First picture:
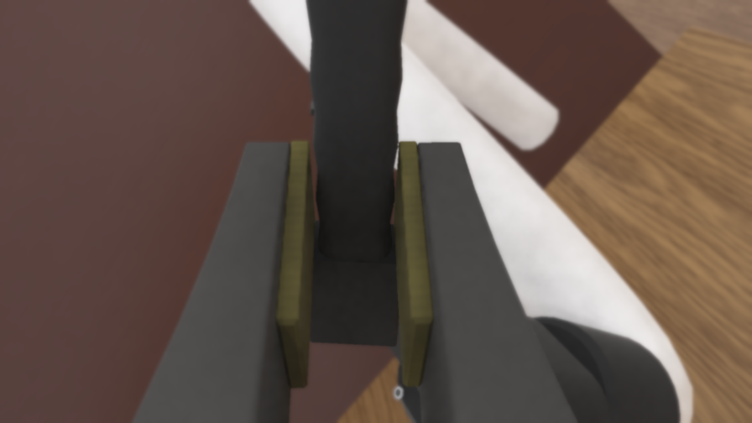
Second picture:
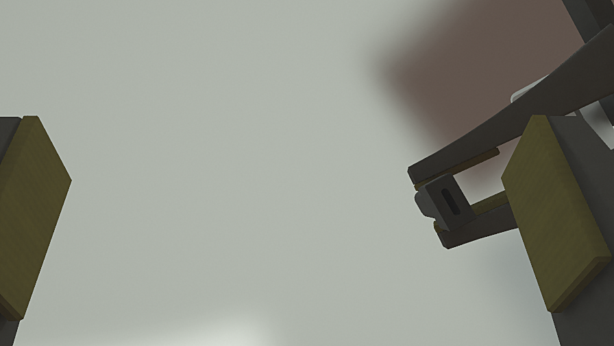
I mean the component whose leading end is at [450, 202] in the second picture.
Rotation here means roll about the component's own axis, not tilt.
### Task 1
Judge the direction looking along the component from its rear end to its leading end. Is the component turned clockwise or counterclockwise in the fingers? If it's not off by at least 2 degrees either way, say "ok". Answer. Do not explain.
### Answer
clockwise
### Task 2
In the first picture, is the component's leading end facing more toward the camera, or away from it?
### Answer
away
